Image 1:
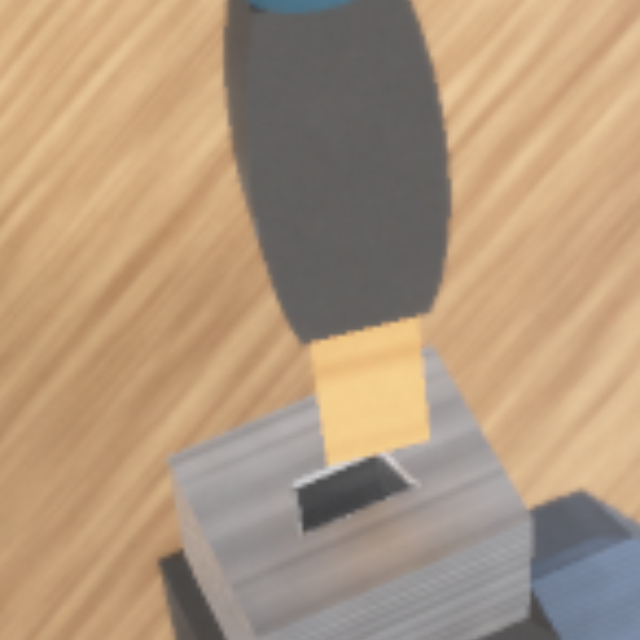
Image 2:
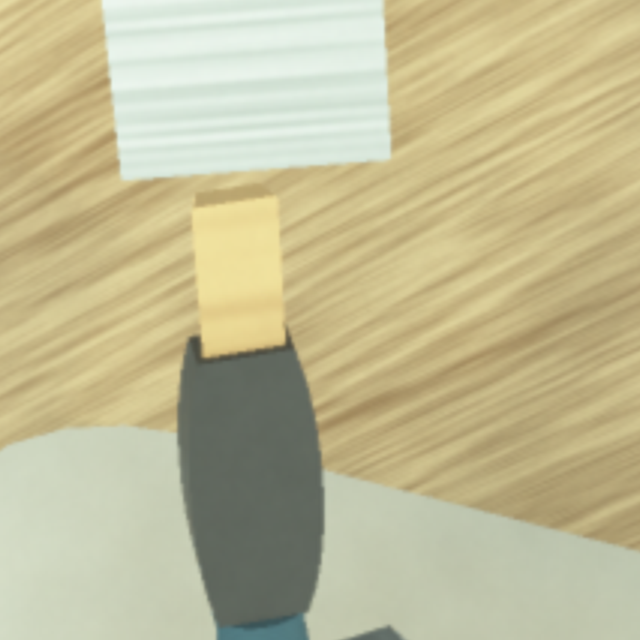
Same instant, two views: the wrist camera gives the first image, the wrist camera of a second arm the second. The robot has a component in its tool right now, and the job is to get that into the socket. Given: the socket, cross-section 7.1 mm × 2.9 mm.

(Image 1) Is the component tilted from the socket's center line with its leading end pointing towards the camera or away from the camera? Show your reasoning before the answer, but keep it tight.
If it were straight, the component would be seen about 28° from end-on
It's seen about 36° from end-on
Its tail end leans 36 - 28 = 8° away from the camera, so its leading end points towards the camera
=> Towards

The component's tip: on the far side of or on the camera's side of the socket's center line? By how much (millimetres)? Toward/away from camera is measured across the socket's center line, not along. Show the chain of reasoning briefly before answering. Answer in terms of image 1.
Image 1: leading end at (374, 439), socket at (347, 487)
Image 2: leading end at (231, 194), socket at (253, 132)
Let g be the gap along the axis, d the offset away from image 1's camera, and s the offset to the right in image 1
s ≈ 1.8 mm
In image 1 it looks 2.7 mm out along the axis: 0.46 g + 0.89 d - 0.01 s = 2.7
In image 2 it looks 4.2 mm out along the axis: 0.93 g - 0.35 d + 0.14 s = 4.2
Solving: g = 4.5 mm, d = 0.7 mm
=> Far side, 0.7 mm

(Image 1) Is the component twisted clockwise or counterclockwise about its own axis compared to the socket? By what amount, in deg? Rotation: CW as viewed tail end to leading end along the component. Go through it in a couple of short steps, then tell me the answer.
Across its leading end, its midline runs from (324, 452) to (423, 427)
Matched to the socket, that would run from (327, 459) to (420, 420)
So it's rolled about 10° clockwise
=> Clockwise, 10°

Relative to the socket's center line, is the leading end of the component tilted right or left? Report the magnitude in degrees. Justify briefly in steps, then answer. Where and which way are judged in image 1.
Leading end at (374, 439)
30 mm back along its center line: (331, 89)
If it were straight, that would be at (356, 151)
The difference has a component of 21.0 px left
At about 20.29 px/mm, that's 21.0 / 20.29 = 1.0 mm
Its tail end leans asin(1.0 / 30) = 2° that way, so its leading end points right
=> Right, 2°

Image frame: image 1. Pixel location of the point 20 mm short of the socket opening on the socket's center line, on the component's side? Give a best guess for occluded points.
(333, 316)

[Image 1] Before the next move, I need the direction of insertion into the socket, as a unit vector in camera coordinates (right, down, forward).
[0.10, 0.53, 0.84]

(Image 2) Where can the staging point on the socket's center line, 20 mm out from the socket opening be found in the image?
(274, 386)

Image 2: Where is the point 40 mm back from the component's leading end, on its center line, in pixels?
(260, 619)

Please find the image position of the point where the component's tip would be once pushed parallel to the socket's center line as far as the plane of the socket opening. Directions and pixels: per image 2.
(226, 134)

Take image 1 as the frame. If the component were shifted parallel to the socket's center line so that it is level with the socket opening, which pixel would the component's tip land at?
(376, 475)
